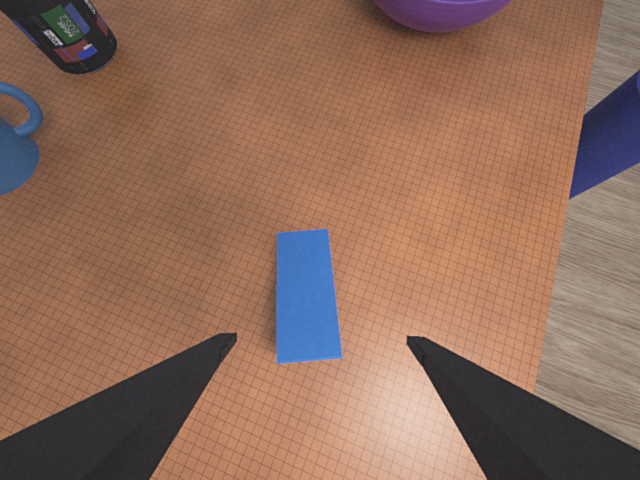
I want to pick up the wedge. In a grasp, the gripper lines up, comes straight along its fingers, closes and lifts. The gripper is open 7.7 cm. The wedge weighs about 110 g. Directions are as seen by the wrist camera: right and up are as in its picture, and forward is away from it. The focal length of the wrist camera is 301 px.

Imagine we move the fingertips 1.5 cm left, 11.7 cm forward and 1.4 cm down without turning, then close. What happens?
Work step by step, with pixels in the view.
Open fingertips: [257, 308] and [348, 309]
Their height above the table: 1.9 cm
Way in: clear.
The fingers overlap it by 1.2 cm from their tips.
Width at the pads: 4.9 cm
Once gripped, the pads press on it about 5° from head-on.
Weight: about 110 g
Center of mass: [307, 307]
The pads can hold that.
Answer: It's held firmly, and lifts cleanly.

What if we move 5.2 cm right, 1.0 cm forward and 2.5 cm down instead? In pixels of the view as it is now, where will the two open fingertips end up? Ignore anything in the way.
[349, 380] and [507, 383]

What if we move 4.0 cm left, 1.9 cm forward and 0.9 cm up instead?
[170, 306] and [318, 309]

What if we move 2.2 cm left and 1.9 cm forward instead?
[204, 325] and [353, 327]

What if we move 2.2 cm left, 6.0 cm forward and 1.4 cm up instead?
[228, 285] and [346, 287]

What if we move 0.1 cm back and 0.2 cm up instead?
[236, 333] and [407, 336]

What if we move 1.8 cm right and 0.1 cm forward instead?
[276, 336] and [444, 339]

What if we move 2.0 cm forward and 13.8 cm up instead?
[247, 60] and [395, 61]

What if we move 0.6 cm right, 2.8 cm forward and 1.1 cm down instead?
[262, 340] and [402, 343]
